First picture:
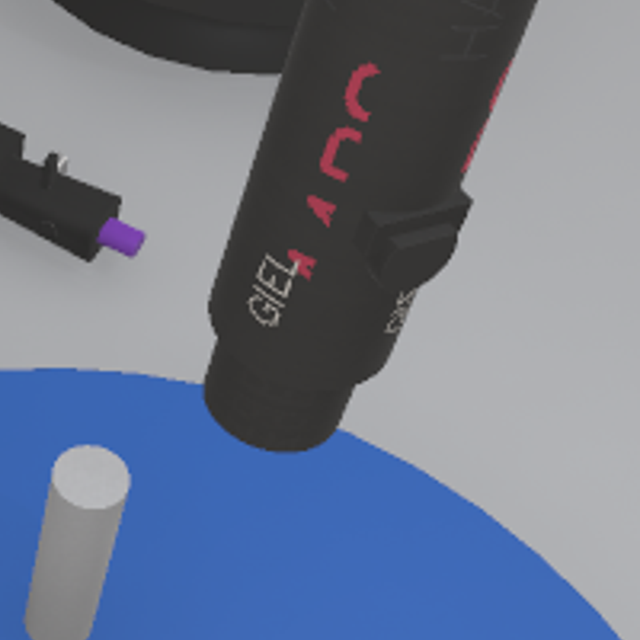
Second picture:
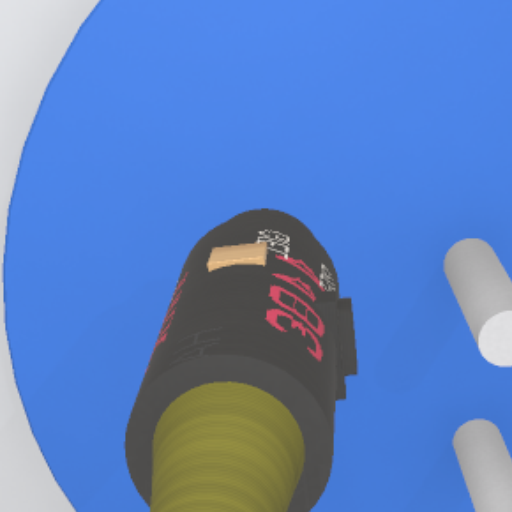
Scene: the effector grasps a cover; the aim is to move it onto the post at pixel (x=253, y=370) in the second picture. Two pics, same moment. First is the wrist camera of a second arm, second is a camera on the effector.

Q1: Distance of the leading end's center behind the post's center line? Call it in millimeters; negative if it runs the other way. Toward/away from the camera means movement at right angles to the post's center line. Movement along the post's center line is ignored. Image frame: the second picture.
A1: -19.4
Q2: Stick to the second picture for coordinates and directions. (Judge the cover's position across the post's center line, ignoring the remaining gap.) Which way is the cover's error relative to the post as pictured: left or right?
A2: Right
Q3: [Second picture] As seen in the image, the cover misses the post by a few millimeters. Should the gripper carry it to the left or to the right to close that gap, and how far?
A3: To the left, 2.0 mm
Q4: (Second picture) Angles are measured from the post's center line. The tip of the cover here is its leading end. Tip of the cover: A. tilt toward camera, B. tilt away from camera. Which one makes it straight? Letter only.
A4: A
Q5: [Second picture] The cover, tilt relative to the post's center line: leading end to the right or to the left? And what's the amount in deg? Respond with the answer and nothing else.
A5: 4.1 degrees right
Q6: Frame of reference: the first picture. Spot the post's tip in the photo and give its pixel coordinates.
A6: [91, 477]
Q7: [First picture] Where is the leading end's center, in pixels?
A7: [271, 401]
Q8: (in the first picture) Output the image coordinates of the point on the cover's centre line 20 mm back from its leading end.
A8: [321, 264]
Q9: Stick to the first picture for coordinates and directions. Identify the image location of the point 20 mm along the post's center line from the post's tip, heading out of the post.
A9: [117, 363]
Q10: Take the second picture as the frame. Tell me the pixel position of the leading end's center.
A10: [264, 266]
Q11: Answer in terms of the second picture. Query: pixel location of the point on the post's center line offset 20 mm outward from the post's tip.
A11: [255, 434]
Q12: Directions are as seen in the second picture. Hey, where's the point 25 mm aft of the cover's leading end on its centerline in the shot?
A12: [252, 330]
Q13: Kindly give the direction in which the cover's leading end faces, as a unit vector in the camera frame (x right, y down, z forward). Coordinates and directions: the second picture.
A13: [0.07, -0.44, 0.90]
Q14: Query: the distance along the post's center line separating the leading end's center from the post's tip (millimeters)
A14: 9.5
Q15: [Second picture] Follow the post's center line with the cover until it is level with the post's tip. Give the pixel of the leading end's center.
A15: [262, 243]
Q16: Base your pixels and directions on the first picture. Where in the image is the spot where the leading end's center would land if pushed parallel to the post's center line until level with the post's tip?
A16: [252, 452]
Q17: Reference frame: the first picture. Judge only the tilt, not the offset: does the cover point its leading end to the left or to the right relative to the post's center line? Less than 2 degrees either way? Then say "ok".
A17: ok
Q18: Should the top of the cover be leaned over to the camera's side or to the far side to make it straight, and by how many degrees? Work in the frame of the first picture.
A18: To the camera's side, 5.4 degrees.
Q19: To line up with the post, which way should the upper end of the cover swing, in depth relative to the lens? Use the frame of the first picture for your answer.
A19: Toward the lens
